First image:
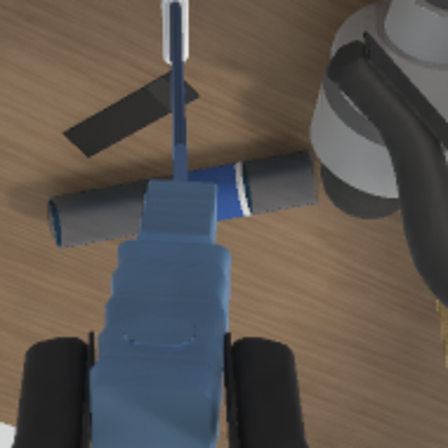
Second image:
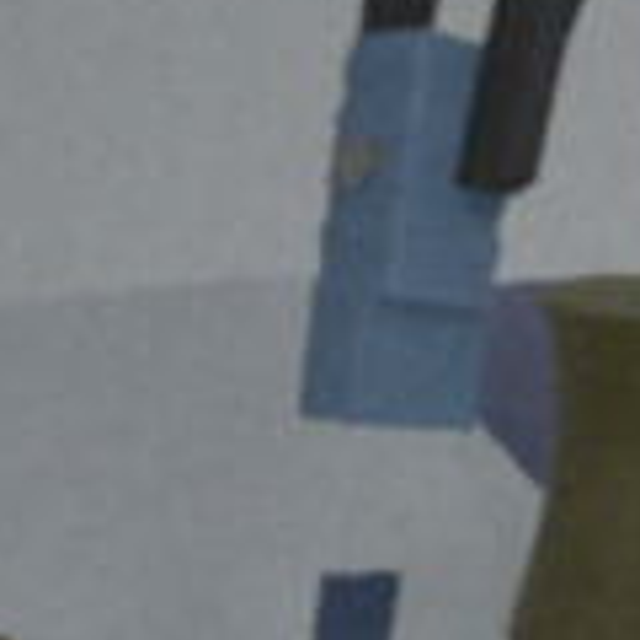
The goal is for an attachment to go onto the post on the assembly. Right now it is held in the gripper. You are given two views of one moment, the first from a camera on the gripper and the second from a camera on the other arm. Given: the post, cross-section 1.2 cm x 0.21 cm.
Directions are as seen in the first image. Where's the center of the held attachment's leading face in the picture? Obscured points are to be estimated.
(182, 239)
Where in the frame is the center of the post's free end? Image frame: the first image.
(180, 177)
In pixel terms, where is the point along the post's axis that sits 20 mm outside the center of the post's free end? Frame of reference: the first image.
(182, 249)
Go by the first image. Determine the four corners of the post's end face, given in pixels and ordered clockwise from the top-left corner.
(173, 144), (187, 144), (187, 210), (173, 210)
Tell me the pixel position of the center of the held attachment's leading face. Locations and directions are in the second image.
(387, 424)
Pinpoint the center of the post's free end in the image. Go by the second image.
(362, 574)
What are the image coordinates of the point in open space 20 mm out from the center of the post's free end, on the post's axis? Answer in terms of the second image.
(391, 404)
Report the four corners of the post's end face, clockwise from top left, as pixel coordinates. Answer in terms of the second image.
(318, 573), (393, 570), (405, 575), (329, 578)
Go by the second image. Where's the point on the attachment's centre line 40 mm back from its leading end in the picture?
(434, 78)
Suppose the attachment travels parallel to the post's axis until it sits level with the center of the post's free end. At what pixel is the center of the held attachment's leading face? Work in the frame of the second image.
(362, 574)
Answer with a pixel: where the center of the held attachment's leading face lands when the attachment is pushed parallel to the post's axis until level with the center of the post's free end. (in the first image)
(180, 177)
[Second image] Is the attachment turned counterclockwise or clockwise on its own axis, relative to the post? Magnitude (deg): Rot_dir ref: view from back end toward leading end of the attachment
clockwise, 0.8°
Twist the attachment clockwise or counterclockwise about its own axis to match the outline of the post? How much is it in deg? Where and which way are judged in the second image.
counterclockwise, 0.8°
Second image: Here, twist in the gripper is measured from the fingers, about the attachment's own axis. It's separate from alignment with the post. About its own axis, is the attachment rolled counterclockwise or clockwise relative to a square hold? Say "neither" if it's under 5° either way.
neither
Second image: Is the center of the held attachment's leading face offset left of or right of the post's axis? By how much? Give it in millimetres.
0.0 mm
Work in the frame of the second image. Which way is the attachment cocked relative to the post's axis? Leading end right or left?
right
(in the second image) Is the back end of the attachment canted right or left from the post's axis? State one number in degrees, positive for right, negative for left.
-3.8
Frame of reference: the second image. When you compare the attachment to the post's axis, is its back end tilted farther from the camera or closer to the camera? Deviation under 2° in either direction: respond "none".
farther
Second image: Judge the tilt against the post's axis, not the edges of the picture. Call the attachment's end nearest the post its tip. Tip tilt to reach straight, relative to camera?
4.4° away from the camera.
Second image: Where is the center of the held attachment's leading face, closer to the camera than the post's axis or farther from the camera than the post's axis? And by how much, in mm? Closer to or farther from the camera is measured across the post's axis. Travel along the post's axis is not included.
farther, 0.1 mm
